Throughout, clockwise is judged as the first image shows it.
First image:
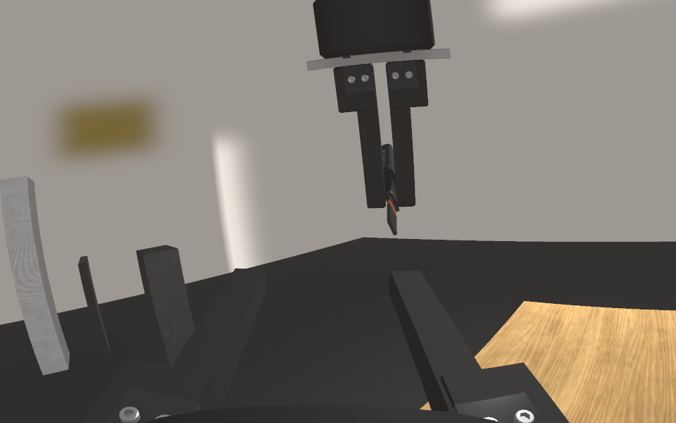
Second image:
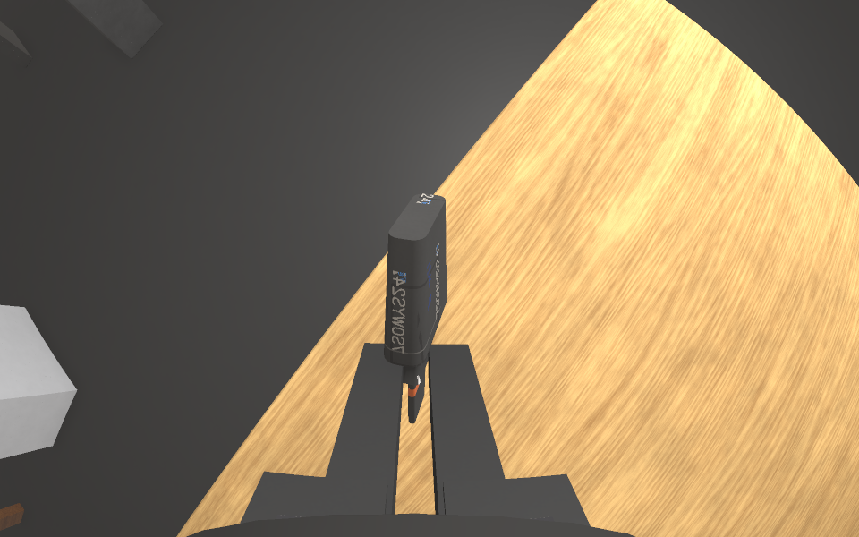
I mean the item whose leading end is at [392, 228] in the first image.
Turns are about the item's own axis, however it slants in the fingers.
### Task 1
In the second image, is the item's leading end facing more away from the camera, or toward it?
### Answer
away
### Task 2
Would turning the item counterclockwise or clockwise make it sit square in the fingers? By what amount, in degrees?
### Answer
15 degrees clockwise
